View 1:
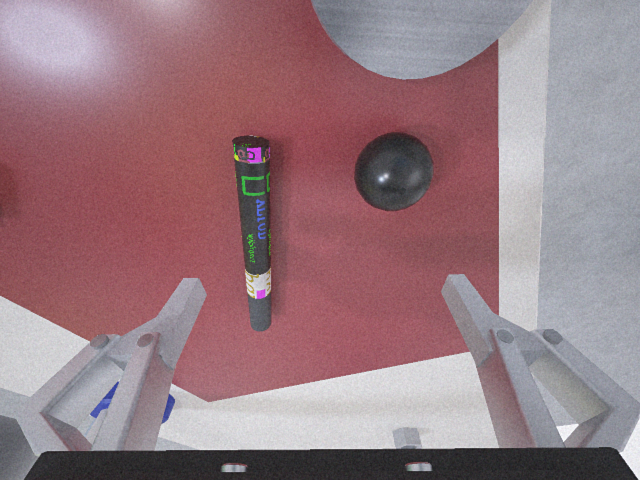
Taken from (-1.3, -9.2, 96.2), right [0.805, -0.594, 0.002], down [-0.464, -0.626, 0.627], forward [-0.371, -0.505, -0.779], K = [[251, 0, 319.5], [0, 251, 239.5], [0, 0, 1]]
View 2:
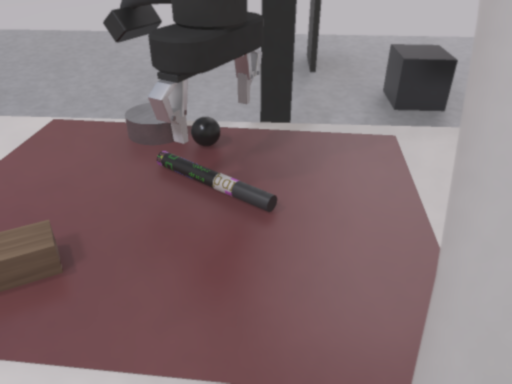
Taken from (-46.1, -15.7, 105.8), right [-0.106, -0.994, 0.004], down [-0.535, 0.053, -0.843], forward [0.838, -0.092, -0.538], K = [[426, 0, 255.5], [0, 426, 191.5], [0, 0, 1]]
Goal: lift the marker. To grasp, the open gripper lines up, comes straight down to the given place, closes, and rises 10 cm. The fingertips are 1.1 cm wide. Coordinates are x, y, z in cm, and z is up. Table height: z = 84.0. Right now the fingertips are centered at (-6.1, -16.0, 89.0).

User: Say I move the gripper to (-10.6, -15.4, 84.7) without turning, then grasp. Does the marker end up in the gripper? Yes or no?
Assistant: Yes

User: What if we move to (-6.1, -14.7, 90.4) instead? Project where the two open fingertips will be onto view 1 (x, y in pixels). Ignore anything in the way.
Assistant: (159, 300) and (448, 296)

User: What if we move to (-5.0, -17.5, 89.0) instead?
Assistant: (246, 294) and (480, 291)

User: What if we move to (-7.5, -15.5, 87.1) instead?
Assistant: (192, 263) and (400, 260)

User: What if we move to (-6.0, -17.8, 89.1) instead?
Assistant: (237, 307) and (462, 305)

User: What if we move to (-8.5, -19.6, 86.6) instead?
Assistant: (241, 303) and (411, 301)

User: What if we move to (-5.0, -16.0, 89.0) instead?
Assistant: (220, 276) and (471, 272)
